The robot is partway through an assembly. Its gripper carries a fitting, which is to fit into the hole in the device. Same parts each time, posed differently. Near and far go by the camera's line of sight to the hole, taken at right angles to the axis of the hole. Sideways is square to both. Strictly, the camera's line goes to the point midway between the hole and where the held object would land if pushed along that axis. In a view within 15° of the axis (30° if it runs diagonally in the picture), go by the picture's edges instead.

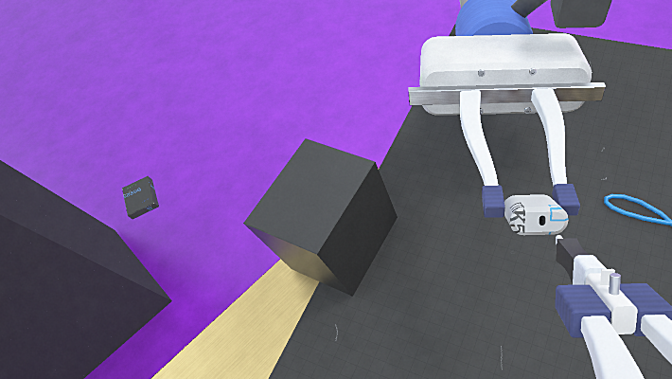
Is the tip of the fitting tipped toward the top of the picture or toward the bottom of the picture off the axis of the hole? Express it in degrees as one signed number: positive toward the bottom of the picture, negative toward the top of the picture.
0
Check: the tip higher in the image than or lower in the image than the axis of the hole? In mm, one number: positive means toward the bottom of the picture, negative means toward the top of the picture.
0.0
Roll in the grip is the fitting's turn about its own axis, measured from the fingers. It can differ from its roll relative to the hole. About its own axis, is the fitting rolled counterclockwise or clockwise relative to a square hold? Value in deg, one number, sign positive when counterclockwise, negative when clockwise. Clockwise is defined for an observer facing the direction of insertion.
0
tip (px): [558, 240]

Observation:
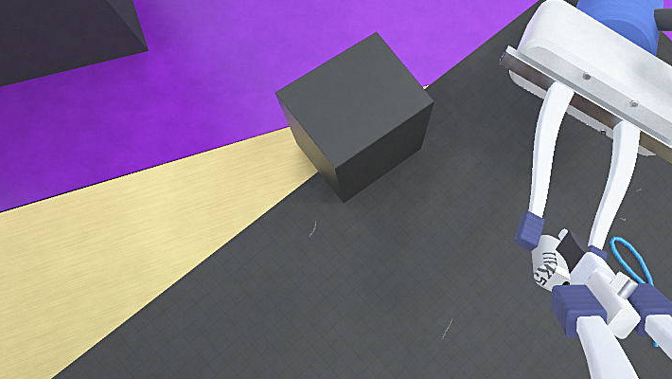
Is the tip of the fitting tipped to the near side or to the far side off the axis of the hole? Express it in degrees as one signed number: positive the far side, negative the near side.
8
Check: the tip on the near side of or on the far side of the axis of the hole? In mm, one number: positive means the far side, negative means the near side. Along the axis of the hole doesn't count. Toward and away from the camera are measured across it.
-34.6
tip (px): [562, 233]

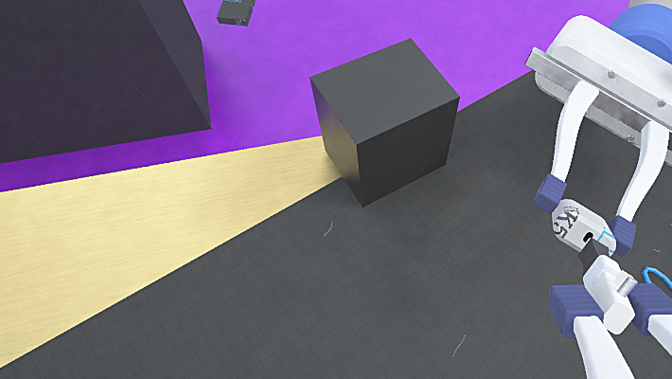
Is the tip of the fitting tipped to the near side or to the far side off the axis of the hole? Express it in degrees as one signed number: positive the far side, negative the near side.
0
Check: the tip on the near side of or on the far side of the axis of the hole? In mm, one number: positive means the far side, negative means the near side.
0.1
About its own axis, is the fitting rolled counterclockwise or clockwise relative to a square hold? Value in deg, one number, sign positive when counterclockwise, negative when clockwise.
-31
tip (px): [589, 242]

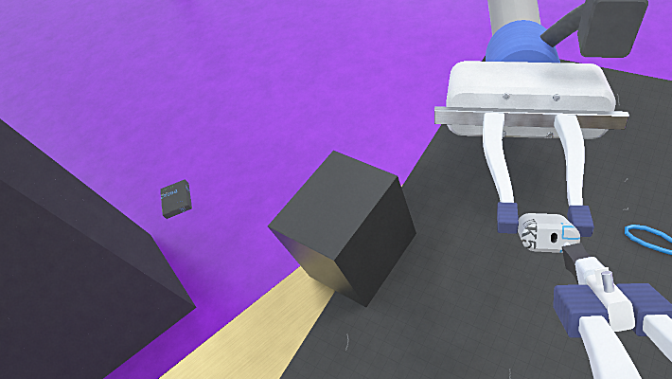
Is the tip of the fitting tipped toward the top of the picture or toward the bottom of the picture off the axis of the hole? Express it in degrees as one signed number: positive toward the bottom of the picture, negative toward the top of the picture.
0
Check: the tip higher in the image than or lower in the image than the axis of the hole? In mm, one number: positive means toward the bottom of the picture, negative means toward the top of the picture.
-3.2
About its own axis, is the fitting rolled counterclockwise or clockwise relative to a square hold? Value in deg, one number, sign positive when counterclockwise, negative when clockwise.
12
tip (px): [566, 247]
